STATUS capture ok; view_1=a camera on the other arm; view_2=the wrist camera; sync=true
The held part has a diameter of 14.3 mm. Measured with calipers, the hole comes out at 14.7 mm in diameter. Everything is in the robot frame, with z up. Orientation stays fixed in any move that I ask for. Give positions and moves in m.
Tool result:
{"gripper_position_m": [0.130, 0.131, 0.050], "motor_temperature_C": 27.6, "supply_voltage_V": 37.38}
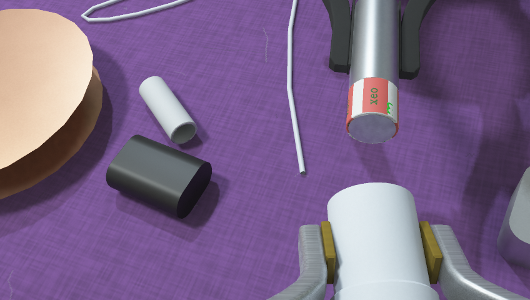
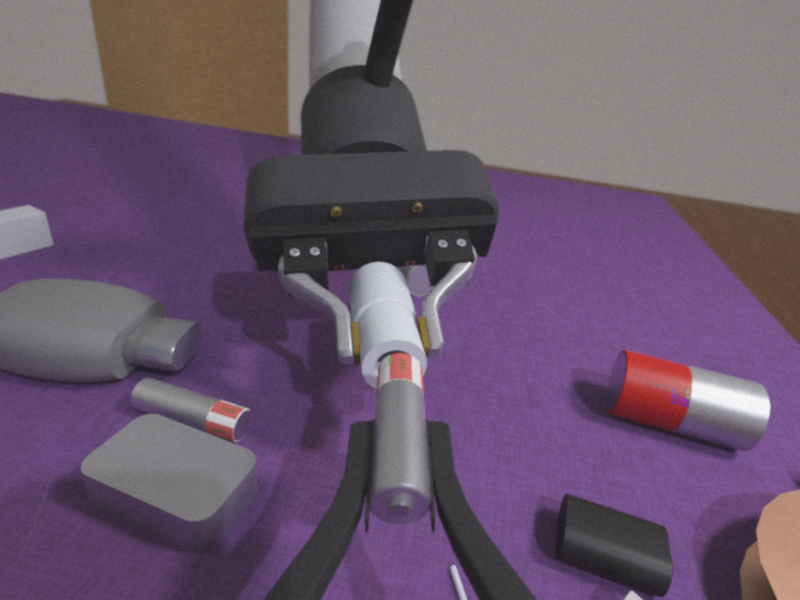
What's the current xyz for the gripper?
[0.130, 0.131, 0.050]
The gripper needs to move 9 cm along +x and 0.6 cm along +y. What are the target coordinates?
[0.220, 0.137, 0.050]
